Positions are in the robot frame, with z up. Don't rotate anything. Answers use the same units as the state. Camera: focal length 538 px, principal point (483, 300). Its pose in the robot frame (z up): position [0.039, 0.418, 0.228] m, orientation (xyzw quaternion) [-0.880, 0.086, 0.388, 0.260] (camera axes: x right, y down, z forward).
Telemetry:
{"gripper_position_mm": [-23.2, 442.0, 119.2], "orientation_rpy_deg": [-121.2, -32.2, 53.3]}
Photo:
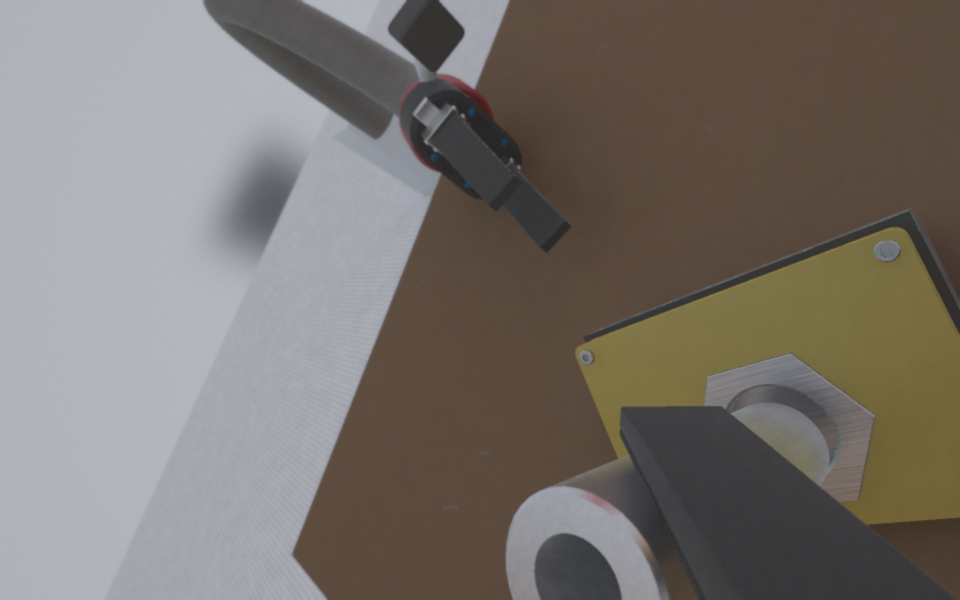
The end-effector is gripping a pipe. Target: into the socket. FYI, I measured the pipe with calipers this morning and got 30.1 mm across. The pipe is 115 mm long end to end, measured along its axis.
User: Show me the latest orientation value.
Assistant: [-121.2, -32.2, 53.3]
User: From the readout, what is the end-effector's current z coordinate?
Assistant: 119.2 mm
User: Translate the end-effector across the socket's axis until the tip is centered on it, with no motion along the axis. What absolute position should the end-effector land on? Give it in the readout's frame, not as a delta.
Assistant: [-24.7, 442.3, 119.4]
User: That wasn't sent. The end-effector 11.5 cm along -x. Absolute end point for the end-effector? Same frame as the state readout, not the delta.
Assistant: [-138.2, 442.0, 119.2]
